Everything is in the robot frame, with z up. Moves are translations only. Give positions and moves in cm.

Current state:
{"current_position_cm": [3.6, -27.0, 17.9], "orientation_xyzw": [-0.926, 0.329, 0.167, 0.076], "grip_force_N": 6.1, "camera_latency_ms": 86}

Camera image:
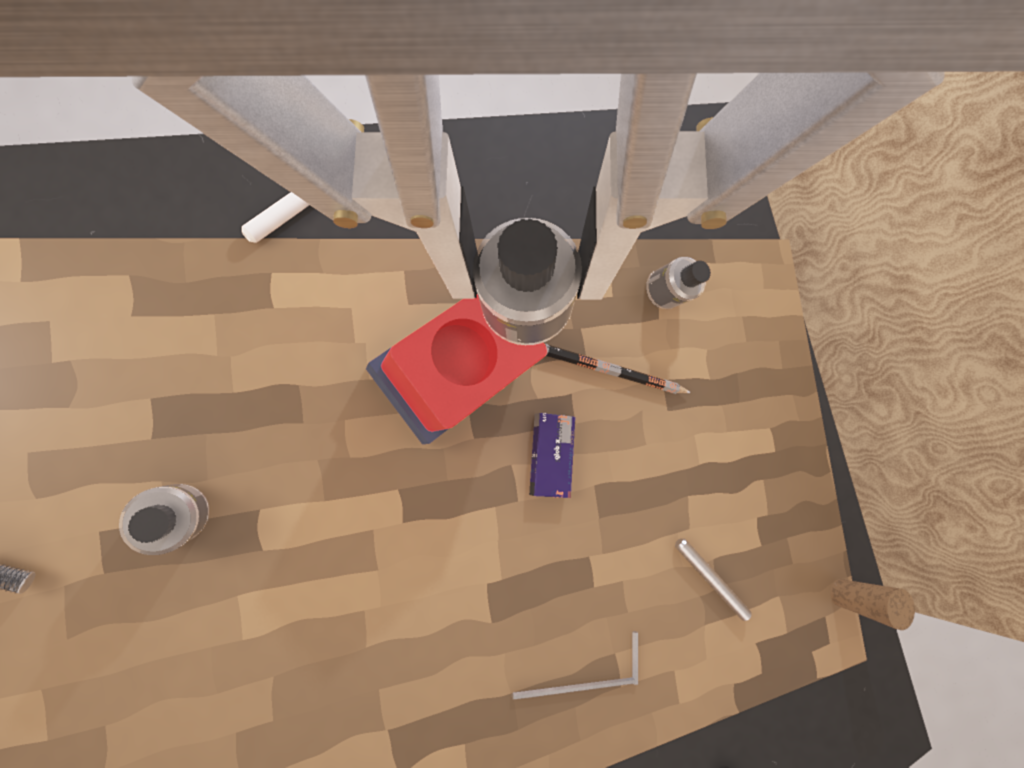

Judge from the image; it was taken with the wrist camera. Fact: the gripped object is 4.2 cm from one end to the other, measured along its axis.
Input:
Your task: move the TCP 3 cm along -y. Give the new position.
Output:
[3.6, -30.0, 17.9]
